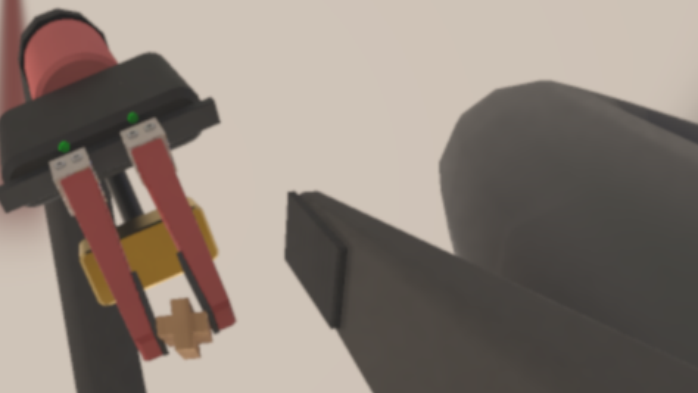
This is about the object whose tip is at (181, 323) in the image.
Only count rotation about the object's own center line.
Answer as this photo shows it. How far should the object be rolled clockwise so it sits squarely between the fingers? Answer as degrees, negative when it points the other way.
-18
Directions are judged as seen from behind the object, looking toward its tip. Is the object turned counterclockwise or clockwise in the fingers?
Counterclockwise
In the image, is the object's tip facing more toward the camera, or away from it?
Toward
